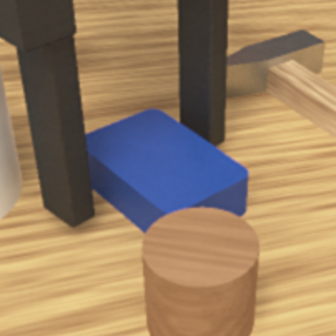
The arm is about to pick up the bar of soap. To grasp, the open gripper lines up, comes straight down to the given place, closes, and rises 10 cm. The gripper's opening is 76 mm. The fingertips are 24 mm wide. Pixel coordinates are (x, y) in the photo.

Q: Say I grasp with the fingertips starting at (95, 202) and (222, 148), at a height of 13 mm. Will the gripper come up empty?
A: No.
